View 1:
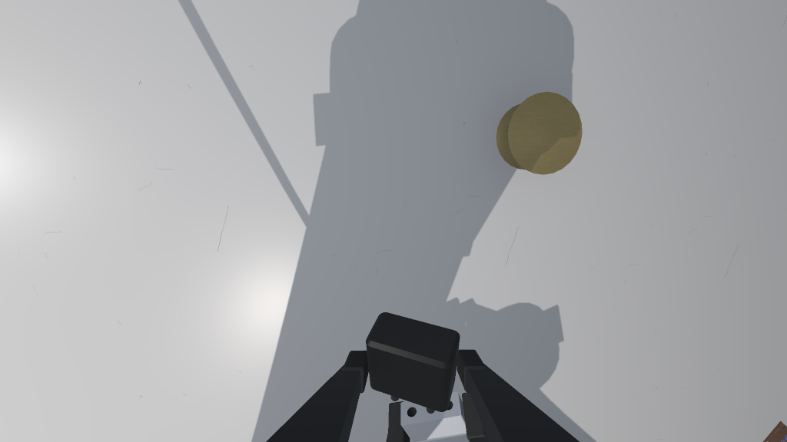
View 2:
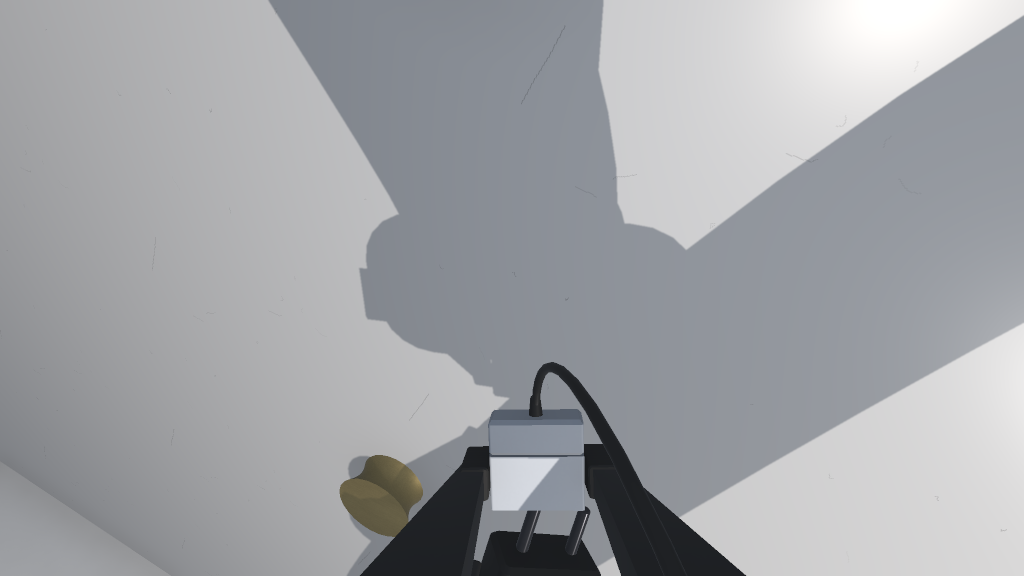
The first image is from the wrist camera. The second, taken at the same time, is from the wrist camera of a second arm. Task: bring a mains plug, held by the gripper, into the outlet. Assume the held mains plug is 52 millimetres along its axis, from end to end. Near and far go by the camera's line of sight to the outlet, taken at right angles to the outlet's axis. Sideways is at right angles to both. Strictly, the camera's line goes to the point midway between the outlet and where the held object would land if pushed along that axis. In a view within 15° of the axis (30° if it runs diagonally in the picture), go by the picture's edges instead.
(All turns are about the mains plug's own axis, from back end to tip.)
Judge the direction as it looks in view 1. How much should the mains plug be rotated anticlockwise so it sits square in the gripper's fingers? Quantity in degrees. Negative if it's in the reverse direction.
20
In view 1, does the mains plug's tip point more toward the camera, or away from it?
Away
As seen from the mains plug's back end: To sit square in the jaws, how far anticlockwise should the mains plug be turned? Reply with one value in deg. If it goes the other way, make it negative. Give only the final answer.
20
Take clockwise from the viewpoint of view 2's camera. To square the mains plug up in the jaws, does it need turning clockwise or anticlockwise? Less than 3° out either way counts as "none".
Clockwise
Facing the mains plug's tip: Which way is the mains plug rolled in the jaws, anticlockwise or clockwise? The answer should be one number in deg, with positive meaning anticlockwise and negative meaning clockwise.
20
